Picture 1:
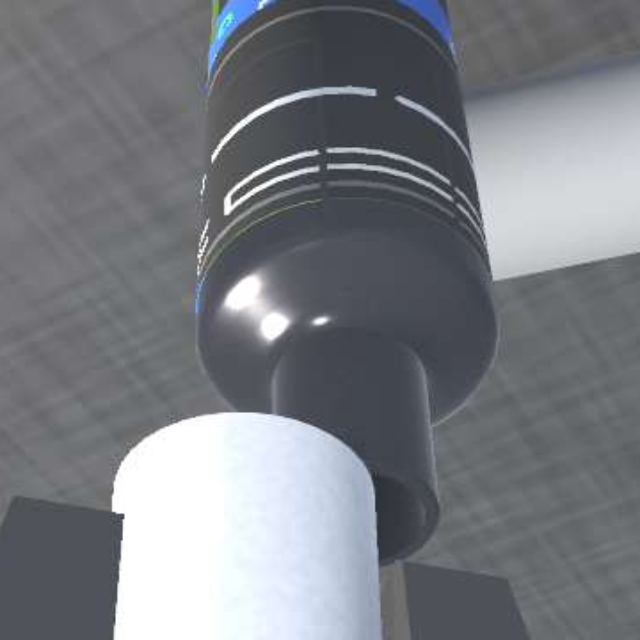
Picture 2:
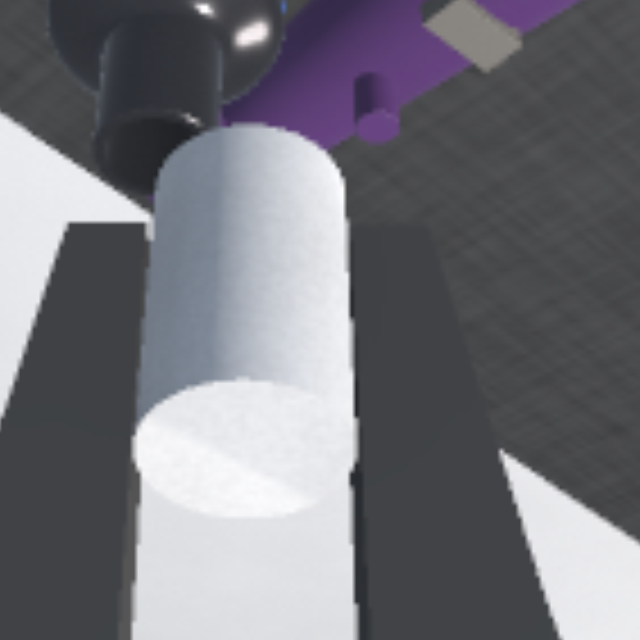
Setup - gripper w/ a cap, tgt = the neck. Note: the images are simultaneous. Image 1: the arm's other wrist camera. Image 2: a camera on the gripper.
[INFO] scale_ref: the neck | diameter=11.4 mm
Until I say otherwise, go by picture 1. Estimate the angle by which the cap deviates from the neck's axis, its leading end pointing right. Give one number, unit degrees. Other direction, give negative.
1
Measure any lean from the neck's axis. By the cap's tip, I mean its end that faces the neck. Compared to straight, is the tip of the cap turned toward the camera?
Yes
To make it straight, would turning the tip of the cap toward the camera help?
No
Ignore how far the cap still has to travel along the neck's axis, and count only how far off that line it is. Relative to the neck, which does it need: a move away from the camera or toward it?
away
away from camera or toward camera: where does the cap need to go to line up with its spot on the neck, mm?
away from camera, 5.0 mm
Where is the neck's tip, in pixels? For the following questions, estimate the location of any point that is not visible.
(356, 519)
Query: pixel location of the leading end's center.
(243, 494)
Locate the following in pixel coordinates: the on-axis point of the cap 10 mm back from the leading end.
(240, 625)
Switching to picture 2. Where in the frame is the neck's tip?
(155, 155)
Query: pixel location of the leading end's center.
(250, 194)
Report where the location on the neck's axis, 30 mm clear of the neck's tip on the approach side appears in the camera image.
(134, 434)
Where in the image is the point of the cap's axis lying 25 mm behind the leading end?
(245, 413)
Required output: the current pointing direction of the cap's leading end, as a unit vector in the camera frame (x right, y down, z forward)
[0.00, -0.66, 0.75]
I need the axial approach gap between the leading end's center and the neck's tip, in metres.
0.0020 m
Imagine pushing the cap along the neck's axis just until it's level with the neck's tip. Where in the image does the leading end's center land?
(250, 178)
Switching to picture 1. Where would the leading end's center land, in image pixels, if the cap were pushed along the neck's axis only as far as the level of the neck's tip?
(244, 471)
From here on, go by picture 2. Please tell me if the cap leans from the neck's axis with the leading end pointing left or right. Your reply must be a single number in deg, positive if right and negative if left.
0
